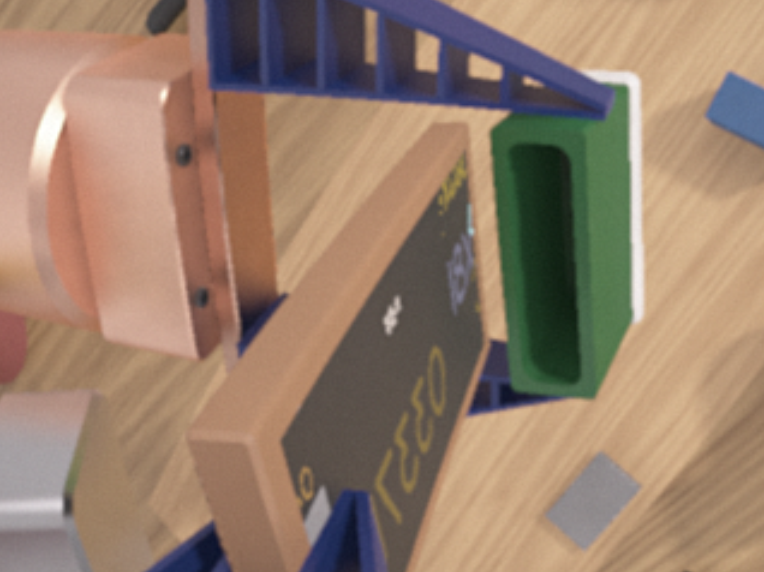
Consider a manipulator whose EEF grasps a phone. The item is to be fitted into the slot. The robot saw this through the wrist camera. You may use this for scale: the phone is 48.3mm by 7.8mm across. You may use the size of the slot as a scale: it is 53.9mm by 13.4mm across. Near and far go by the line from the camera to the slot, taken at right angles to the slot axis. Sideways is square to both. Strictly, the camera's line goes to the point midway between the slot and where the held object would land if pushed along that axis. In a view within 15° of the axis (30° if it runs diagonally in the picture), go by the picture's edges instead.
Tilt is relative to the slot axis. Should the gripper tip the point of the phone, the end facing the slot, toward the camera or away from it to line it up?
Toward the camera
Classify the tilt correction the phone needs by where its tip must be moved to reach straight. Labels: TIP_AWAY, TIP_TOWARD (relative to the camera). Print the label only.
TIP_TOWARD
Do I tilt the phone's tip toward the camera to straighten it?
Yes.
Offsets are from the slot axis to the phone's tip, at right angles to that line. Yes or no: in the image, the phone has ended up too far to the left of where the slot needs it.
Yes
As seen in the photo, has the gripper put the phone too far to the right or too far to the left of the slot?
It has put it too far to the left.
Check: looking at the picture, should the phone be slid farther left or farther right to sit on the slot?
Farther right
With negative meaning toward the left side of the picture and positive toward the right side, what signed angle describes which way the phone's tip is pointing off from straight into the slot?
-8°
